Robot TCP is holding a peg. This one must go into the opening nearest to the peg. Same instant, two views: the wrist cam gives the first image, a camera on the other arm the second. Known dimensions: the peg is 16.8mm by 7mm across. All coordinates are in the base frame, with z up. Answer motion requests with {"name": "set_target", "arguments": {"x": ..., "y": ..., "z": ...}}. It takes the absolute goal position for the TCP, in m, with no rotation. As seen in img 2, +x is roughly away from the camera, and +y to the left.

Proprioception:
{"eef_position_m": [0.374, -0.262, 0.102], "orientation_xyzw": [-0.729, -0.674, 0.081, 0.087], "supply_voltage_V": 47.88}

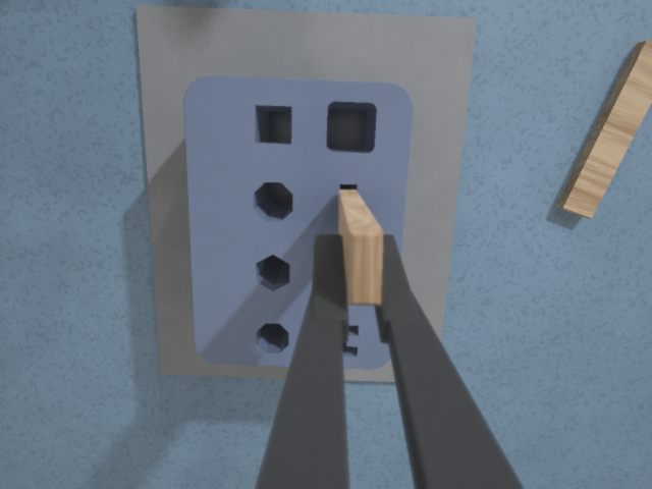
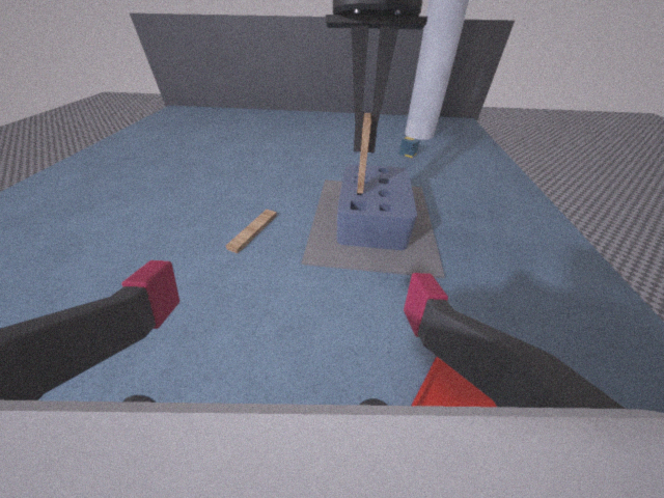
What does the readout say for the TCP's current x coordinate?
0.374
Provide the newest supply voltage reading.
47.88 V
